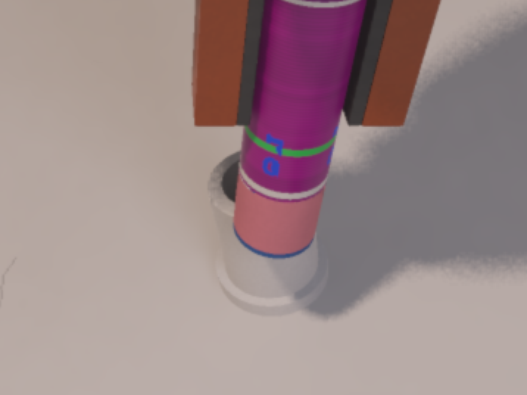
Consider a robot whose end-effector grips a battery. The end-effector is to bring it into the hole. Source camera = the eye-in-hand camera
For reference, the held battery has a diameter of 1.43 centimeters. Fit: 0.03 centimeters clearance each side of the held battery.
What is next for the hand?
Swing the battery's tail end 12 degrees left, pivoting on its tip. Move the battery 1 mm left and 17 mm to the far side. Then push it straight in.

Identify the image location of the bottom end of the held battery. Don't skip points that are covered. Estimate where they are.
x=273, y=228

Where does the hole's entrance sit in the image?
x=258, y=180

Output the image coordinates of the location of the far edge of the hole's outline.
x=254, y=155

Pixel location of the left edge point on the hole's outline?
x=221, y=185

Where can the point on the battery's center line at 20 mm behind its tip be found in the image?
x=287, y=143

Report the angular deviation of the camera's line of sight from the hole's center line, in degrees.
45 degrees

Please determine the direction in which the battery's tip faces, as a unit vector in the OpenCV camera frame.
[0.00, 0.76, 0.65]

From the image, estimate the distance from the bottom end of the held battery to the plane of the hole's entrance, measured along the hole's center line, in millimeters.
5 mm

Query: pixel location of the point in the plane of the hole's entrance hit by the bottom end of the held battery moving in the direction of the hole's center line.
x=275, y=245

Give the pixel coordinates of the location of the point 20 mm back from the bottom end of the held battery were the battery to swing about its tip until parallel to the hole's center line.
x=261, y=145
